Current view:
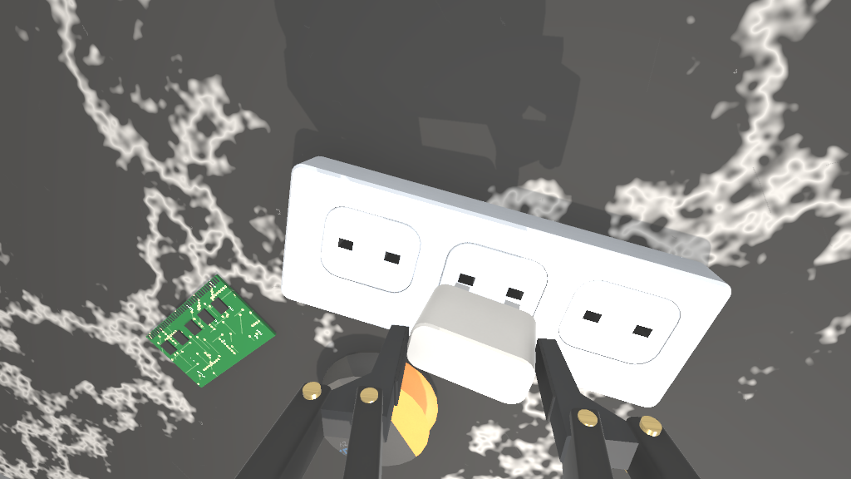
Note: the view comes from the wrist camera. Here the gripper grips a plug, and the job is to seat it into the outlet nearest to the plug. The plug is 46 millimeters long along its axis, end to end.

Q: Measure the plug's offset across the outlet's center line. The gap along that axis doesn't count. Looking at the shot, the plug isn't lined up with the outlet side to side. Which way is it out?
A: Left
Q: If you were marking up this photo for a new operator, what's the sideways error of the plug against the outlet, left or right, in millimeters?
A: Left, 2 mm
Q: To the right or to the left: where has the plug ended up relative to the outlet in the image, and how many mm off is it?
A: To the left, 2 mm
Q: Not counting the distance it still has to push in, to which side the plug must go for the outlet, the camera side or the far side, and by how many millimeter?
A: To the camera side, 2 mm.
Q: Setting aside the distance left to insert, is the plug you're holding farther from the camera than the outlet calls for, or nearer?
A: Farther
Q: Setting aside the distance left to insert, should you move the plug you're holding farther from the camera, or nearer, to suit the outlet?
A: Nearer
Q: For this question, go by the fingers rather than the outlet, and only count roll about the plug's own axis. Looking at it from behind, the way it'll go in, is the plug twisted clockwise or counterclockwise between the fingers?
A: clockwise
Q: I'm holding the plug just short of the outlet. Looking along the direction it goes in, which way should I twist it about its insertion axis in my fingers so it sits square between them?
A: Counterclockwise
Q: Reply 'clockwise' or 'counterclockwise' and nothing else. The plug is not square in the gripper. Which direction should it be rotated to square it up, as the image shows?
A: counterclockwise
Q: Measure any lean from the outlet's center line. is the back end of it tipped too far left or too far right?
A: left
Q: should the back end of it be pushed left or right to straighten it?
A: right
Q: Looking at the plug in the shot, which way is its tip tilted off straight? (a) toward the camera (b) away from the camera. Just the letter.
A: b
